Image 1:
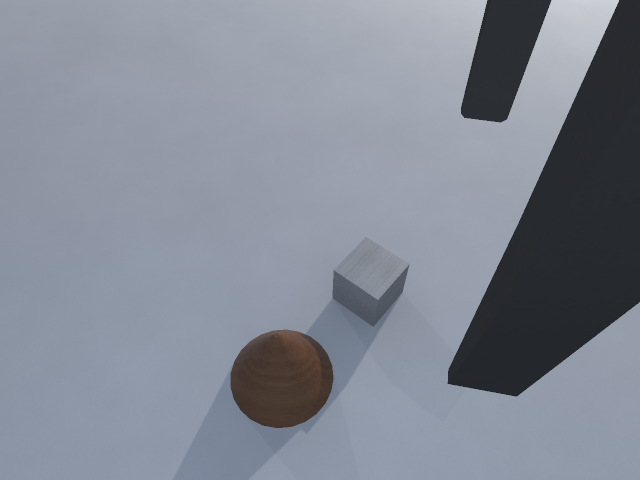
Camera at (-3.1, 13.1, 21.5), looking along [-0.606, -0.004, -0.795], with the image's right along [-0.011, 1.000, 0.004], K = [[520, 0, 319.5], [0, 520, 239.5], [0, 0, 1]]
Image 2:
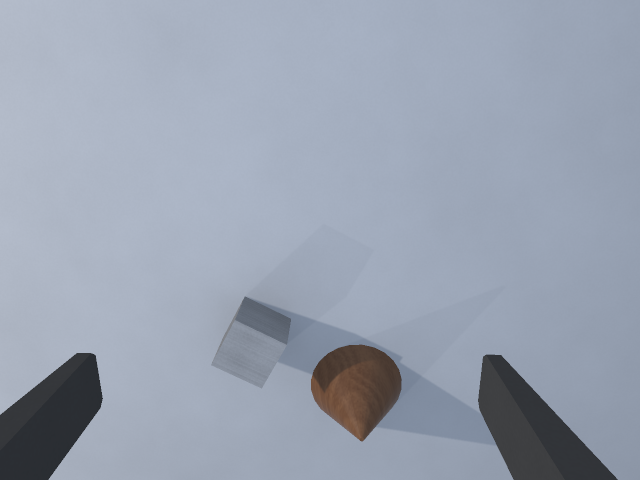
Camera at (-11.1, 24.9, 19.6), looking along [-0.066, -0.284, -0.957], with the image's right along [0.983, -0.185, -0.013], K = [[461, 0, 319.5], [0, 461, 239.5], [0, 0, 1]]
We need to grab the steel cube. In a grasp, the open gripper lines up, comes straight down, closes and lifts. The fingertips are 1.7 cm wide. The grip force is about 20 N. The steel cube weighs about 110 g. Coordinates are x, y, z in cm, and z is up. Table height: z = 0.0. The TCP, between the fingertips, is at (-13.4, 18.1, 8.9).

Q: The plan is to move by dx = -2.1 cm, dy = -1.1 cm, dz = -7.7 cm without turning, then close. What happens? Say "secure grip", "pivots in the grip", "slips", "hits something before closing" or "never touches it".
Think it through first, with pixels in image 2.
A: Open fingertips: (145, 305) and (378, 306)
Their height above the table: 1.2 cm
Way in: clear.
The fingers overlap it by 1.2 cm from their tips.
They meet a corner or a slope.
That's too steep for friction to hold.
Answer: slips

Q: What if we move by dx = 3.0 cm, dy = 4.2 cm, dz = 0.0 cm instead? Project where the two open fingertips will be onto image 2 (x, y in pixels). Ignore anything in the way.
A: (164, 207) and (595, 207)

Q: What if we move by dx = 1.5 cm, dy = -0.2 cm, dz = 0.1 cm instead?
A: (154, 377) and (540, 379)
